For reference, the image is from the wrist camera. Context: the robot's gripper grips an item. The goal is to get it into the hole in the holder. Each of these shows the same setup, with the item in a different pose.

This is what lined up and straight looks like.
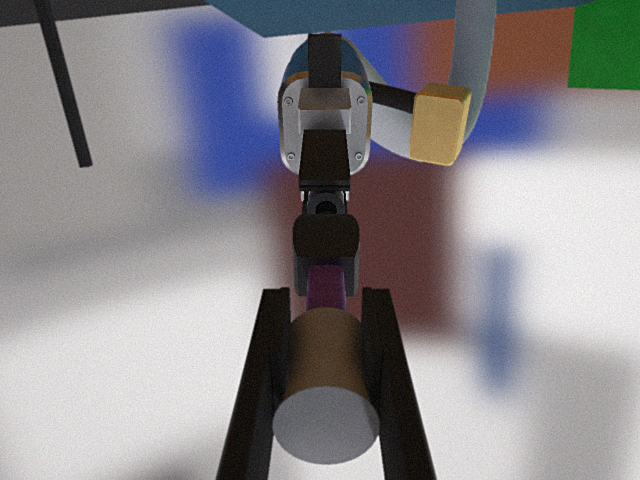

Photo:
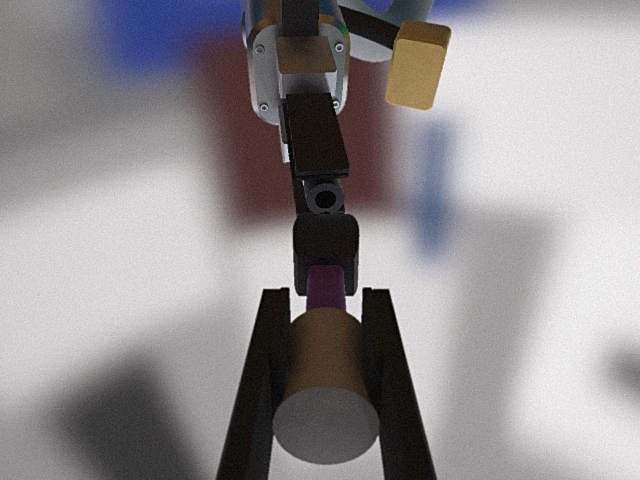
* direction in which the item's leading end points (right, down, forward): [0.01, -0.42, 0.91]
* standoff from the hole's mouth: 12.1 mm

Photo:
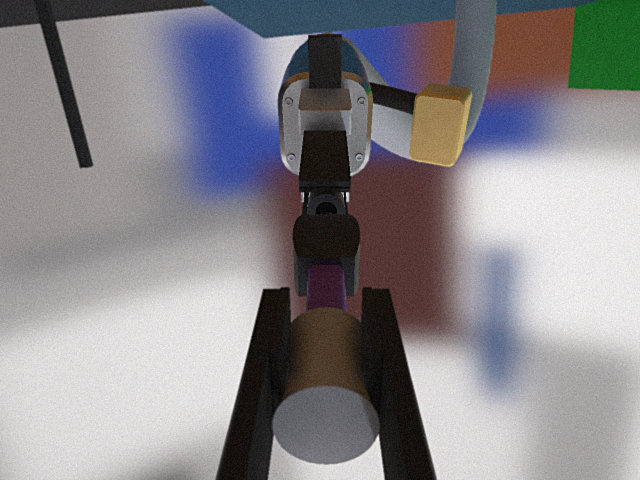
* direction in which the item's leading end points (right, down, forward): [0.01, -0.41, 0.91]
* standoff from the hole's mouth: 9.5 mm

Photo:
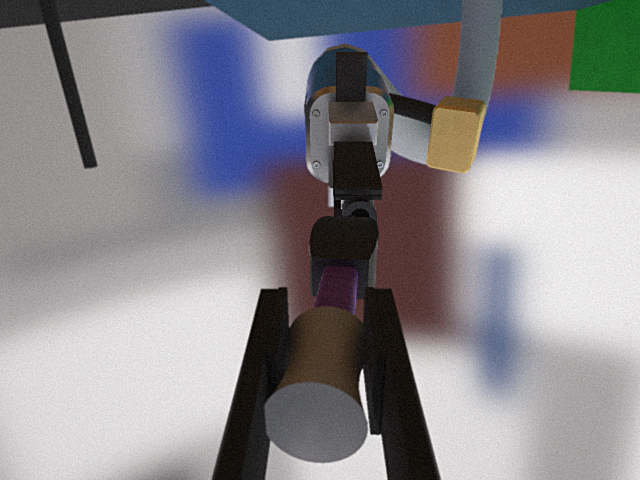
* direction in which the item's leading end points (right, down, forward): [0.12, -0.40, 0.91]
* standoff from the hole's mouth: 27.2 mm

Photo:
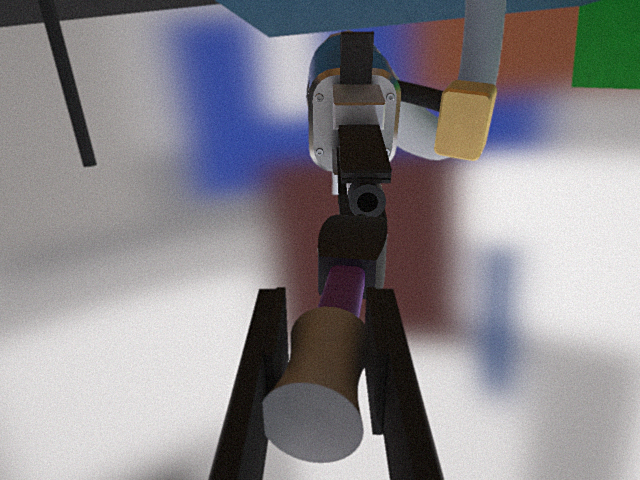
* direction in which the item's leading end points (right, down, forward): [0.17, -0.40, 0.90]
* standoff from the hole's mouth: 18.5 mm

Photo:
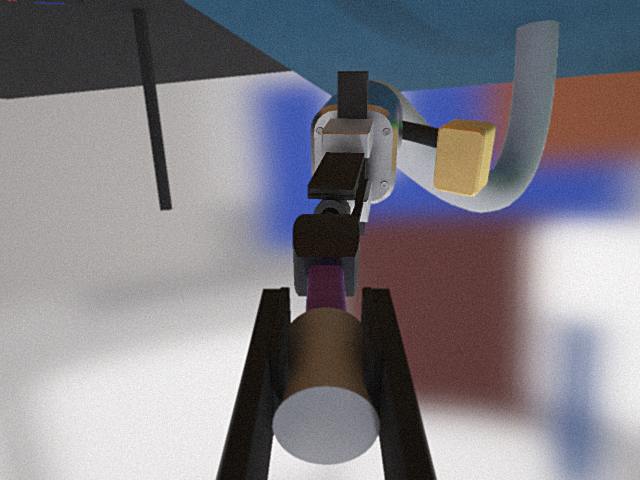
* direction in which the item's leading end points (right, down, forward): [0.01, -0.42, 0.91]
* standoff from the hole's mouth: 24.3 mm

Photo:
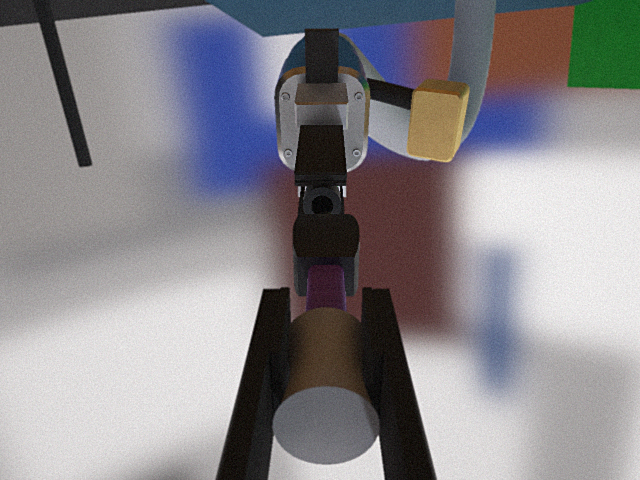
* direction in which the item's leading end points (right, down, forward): [0.01, -0.42, 0.91]
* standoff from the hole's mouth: 9.4 mm

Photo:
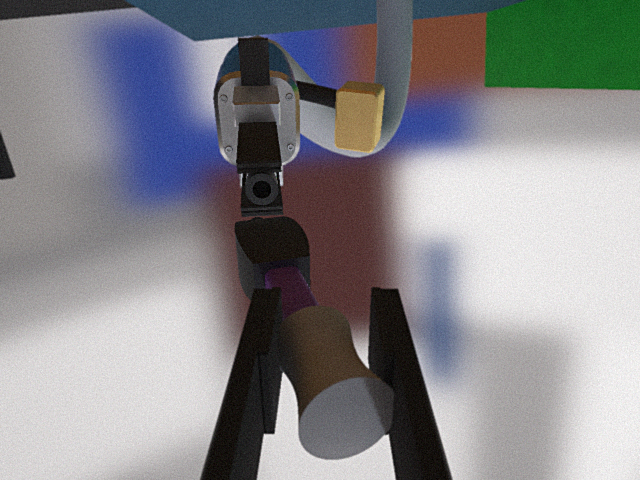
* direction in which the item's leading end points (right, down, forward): [-0.29, -0.39, 0.87]
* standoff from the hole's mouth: 45.1 mm
